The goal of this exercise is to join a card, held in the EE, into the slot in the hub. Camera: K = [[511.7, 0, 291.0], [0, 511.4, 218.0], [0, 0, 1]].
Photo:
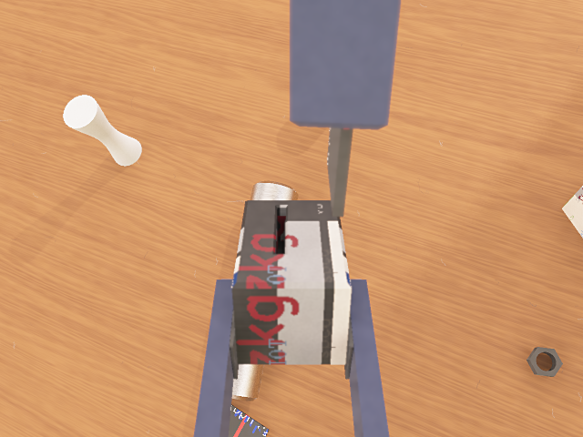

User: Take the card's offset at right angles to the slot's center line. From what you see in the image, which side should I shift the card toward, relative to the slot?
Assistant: The left
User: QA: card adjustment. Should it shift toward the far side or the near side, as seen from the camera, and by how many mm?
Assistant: Far side, 27 mm
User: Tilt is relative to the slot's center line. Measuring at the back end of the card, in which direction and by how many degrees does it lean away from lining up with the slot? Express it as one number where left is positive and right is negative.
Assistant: -2.4°
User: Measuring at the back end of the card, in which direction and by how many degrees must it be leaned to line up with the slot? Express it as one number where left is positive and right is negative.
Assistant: +2.4°
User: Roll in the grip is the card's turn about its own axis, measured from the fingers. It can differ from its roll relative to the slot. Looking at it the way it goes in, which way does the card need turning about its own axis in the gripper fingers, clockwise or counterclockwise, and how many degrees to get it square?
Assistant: 5.6° clockwise
